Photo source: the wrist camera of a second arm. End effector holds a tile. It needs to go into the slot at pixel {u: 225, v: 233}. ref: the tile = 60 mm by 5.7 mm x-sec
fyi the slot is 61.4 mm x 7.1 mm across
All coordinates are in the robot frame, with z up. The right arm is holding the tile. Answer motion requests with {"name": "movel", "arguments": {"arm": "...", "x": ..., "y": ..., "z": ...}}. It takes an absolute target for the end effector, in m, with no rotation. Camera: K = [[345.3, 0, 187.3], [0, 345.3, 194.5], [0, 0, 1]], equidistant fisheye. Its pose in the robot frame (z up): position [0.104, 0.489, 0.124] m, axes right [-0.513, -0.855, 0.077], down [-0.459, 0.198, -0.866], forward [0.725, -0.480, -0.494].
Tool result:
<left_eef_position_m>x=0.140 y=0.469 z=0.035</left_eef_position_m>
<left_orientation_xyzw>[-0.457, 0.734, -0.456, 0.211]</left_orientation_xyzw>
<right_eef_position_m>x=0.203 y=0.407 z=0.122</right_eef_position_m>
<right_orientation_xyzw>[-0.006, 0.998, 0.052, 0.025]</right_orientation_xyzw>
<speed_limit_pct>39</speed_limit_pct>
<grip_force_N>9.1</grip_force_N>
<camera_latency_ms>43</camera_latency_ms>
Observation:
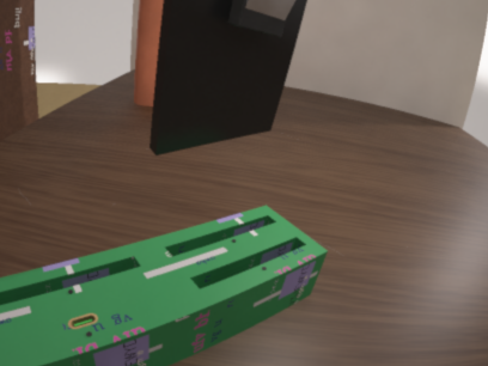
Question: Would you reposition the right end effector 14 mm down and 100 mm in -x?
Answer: {"name": "movel", "arguments": {"arm": "right", "x": 0.103, "y": 0.407, "z": 0.108}}
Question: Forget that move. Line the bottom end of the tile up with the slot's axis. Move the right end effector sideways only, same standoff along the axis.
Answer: {"name": "movel", "arguments": {"arm": "right", "x": 0.192, "y": 0.403, "z": 0.122}}
